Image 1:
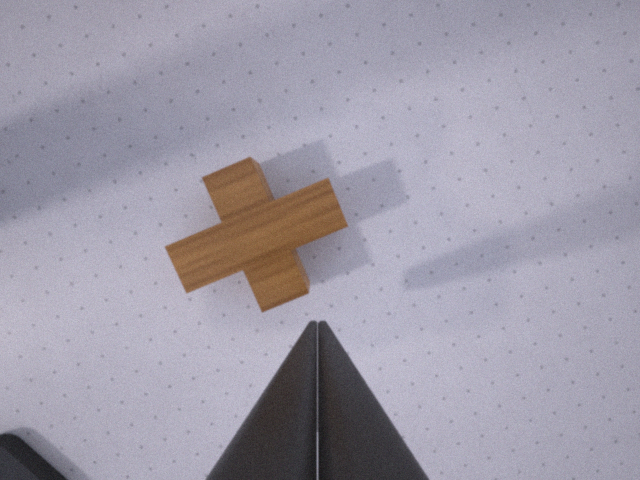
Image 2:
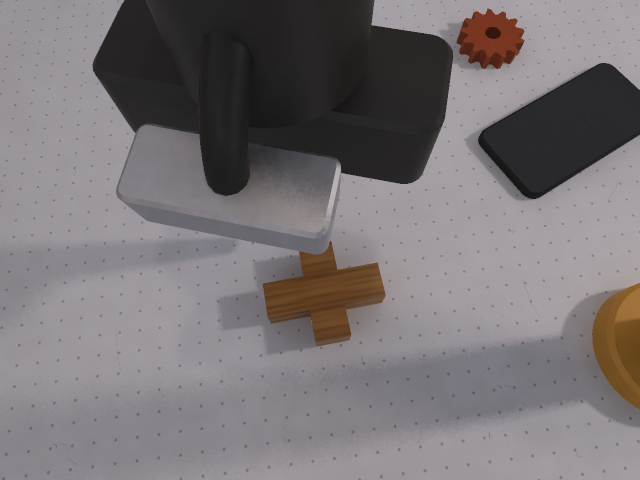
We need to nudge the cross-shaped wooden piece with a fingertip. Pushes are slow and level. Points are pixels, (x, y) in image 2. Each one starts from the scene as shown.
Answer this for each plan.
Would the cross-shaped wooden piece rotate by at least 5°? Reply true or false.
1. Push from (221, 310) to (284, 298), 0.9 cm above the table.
false
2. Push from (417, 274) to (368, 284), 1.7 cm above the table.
false
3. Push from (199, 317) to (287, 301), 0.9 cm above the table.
false
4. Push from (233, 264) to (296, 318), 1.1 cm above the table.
true
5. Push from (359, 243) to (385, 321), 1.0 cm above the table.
true
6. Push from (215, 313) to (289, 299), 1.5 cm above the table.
false
